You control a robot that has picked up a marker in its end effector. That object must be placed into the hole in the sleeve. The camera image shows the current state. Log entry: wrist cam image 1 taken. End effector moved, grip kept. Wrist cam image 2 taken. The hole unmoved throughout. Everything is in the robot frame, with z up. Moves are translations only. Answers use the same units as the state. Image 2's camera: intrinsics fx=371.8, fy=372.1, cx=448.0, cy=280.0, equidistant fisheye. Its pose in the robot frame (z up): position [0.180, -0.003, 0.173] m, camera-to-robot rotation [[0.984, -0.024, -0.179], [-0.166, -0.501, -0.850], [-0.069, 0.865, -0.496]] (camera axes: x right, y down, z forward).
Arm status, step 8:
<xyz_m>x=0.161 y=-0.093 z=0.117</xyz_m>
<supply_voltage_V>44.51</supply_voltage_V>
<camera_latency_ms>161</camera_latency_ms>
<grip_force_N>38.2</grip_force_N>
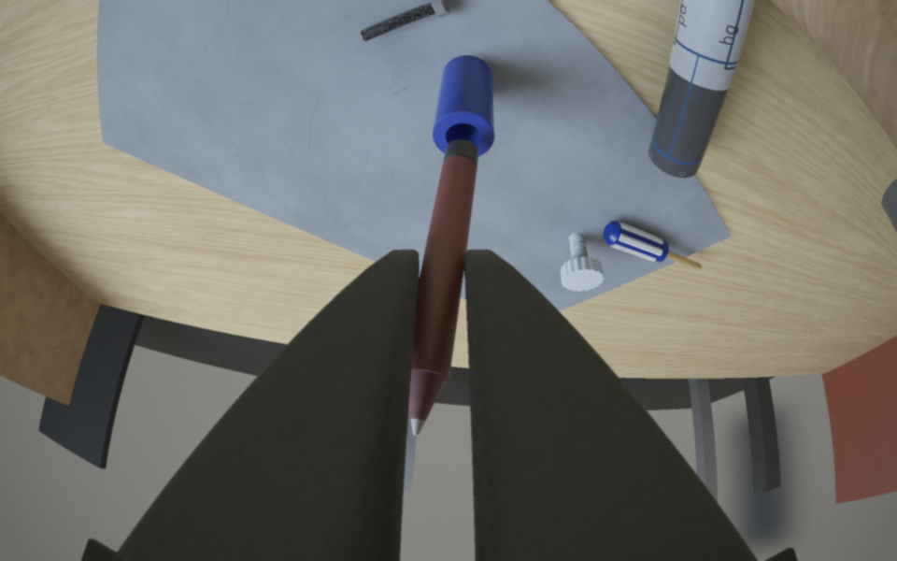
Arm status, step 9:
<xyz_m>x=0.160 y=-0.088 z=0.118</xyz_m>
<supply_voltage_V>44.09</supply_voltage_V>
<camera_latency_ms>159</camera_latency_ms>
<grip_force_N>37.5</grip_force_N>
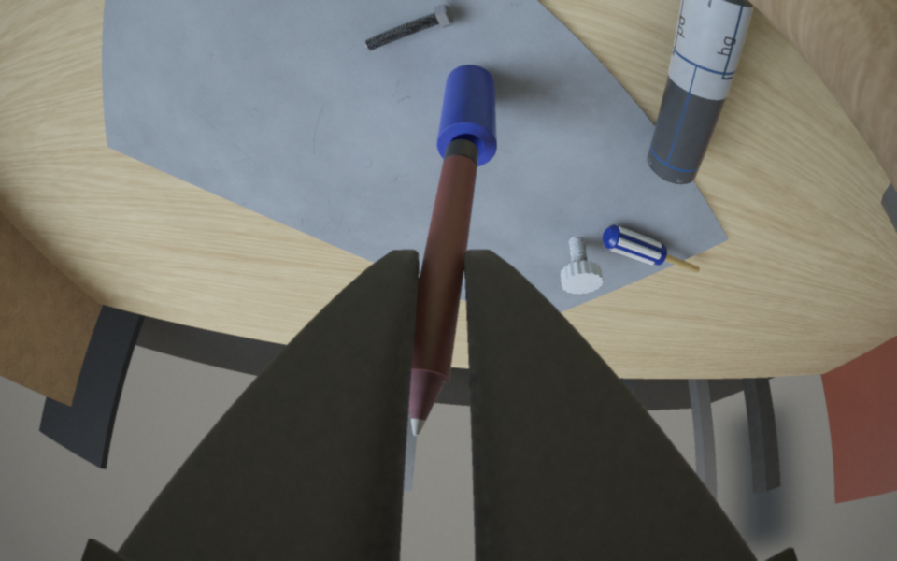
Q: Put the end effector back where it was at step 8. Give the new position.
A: x=0.161 y=-0.093 z=0.117
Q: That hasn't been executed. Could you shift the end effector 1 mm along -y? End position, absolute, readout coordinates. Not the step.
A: x=0.160 y=-0.089 z=0.118
